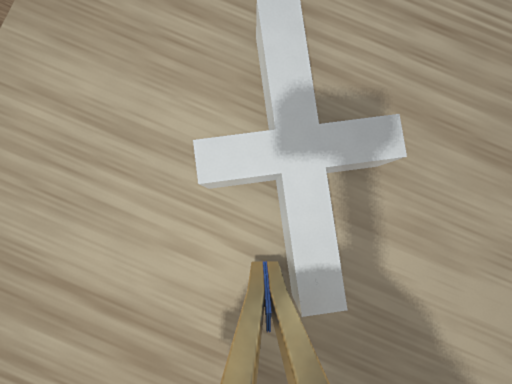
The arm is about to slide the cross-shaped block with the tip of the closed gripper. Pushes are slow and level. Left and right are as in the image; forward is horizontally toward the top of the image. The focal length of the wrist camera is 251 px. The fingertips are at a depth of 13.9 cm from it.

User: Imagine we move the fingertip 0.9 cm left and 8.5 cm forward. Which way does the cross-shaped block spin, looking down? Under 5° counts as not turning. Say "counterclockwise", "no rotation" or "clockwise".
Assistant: clockwise
